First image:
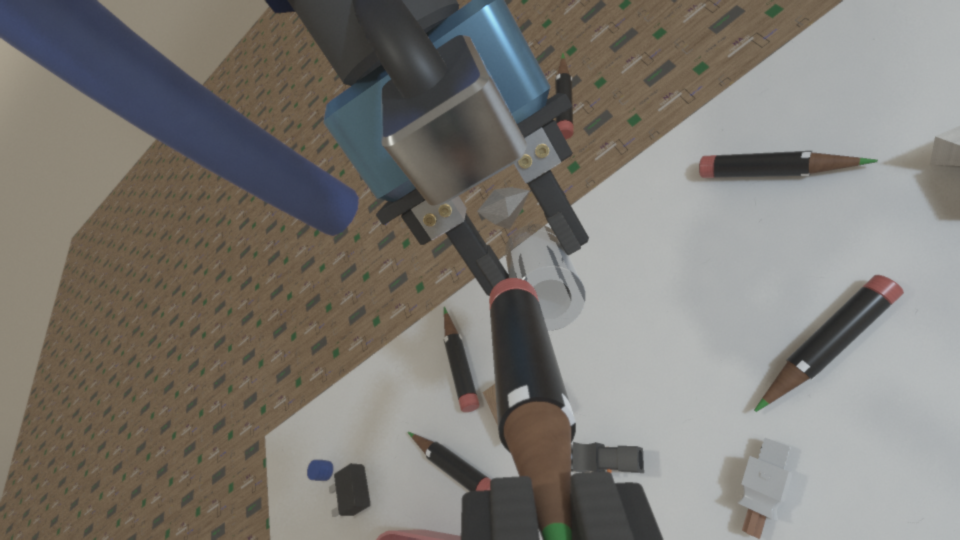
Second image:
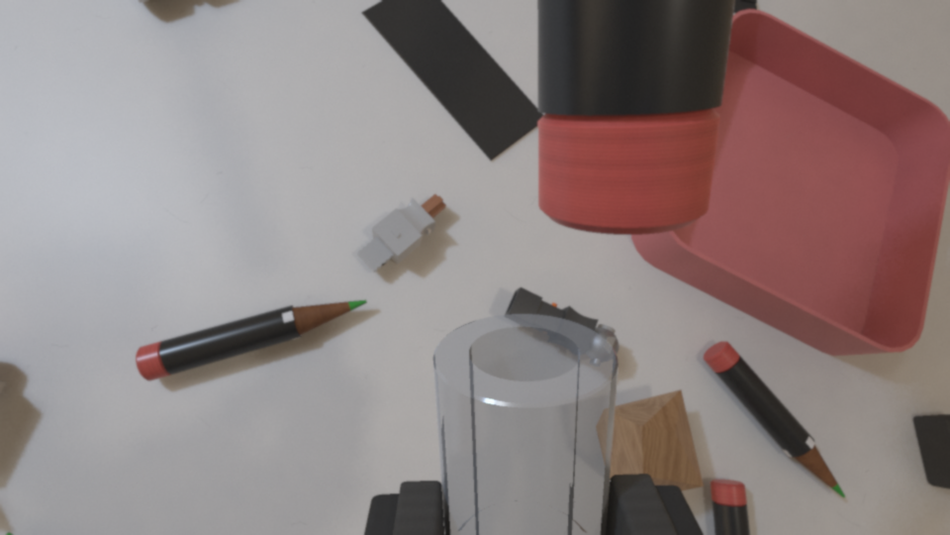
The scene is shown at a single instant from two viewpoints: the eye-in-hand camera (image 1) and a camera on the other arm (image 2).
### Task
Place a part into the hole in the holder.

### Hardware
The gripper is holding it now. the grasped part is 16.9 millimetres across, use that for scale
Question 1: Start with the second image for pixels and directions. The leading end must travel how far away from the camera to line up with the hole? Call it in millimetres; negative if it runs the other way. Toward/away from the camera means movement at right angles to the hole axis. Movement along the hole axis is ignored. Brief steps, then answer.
The second image: leading end at x=619, y=212, hole at x=523, y=351
The first image: leading end at x=513, y=299, hole at x=549, y=299
Let g be the gap along the axis, d the offset away from the second image's camera, and s the offset to the right in the second image
s ≈ 11.6 mm
In the second image it looks 14.6 mm out along the axis: 0.87 g + 0.48 d - 0.04 s = 14.6
In the first image it looks -3.9 mm out along the axis: 0.47 g + 0.88 d + 0.02 s = -3.9
Solving: g = 28.2 mm, d = -19.8 mm
Final answer: +19.8

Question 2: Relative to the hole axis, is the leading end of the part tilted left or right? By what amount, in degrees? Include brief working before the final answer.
Leading end at x=619, y=212
10 mm back along its center line: x=625, y=114
If it were straight, that would be at x=625, y=113
The difference has a component of 1.4 px left
At about 10.54 px/mm, that's 1.4 / 10.54 = 0.1 mm
Its tail end leans asin(0.1 / 10) = 1° that way, so its leading end points right
Final answer: Right, 1 deg

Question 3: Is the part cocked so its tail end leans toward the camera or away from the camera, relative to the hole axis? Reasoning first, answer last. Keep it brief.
If it were straight, the part would be seen about 77° from end-on
It's seen about 74° from end-on
Its tail end leans 77 - 74 = 3° toward the camera, so its leading end points away from the camera
Final answer: Toward

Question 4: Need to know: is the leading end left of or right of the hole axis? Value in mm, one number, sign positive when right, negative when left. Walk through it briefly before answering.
Leading end at x=619, y=212, hole at x=523, y=351
Gap along the axis ≈ 27.9 mm
Pushed straight in, it lands at x=604, y=432
Its miss has a component of 81.2 px right
Scale that way ≈ 7.02 px/mm
Offset = 81.2 / 7.02 = 11.6 mm
Final answer: +11.6
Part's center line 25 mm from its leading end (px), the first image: x=519, y=332
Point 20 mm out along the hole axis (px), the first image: x=557, y=323
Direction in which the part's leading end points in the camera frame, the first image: [-0.01, -0.35, 0.94]
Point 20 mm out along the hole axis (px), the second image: x=524, y=234
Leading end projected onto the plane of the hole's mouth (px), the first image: x=507, y=268

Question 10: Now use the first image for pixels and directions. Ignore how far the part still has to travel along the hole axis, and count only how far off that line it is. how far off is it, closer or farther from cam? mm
closer, 18.2 mm

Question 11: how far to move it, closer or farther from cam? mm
farther, 18.2 mm
